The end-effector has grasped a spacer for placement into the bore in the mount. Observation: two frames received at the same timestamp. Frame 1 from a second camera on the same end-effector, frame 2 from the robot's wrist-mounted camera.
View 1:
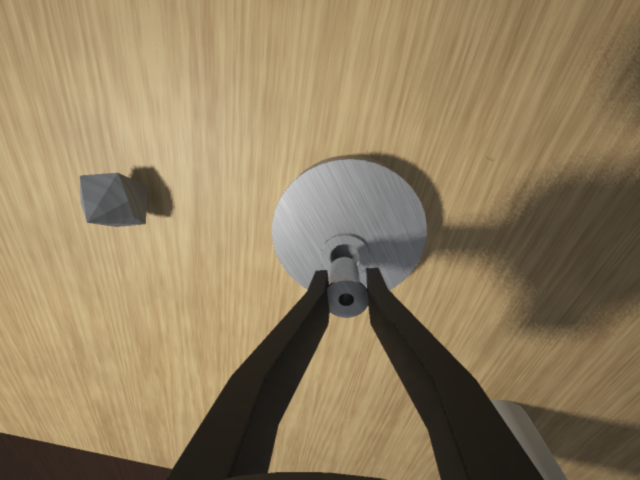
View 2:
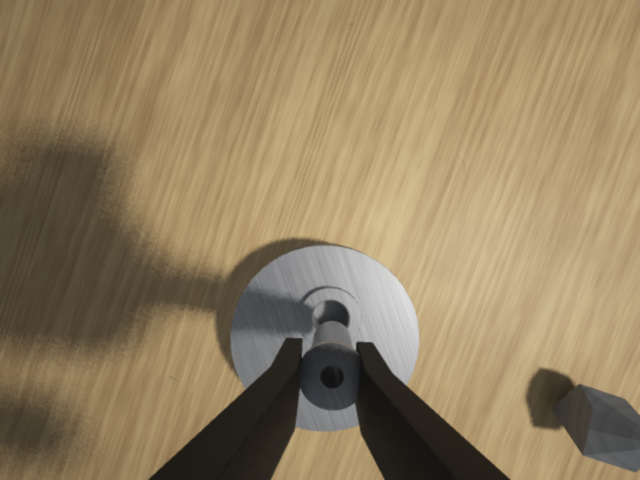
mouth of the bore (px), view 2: (330, 319)
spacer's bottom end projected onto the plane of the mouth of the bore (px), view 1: (344, 254)
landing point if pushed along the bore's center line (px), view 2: (330, 323)
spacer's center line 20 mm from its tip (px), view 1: (345, 288)
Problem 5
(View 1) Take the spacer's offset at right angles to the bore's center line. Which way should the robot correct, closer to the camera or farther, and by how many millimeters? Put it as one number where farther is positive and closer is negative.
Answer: +2.6 mm
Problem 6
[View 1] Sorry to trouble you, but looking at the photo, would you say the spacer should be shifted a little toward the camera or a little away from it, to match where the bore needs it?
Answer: away
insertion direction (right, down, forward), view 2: [0.00, -0.03, 1.00]
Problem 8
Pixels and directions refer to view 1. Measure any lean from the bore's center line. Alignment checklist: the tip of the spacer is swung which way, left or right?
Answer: left
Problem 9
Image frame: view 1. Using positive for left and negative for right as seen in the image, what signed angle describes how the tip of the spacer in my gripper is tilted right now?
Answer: 2.8°
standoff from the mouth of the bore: 20.3 mm
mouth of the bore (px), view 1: (344, 257)
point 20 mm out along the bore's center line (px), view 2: (332, 334)
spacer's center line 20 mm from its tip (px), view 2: (332, 361)
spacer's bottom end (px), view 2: (332, 339)
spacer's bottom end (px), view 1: (344, 269)
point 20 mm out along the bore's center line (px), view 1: (344, 272)
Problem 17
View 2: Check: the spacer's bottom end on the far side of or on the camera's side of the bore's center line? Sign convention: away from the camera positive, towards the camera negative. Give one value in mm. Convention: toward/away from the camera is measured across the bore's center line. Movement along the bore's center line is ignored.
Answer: 2.6
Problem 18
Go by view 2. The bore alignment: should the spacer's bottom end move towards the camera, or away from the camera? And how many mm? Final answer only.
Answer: 2.6 mm towards
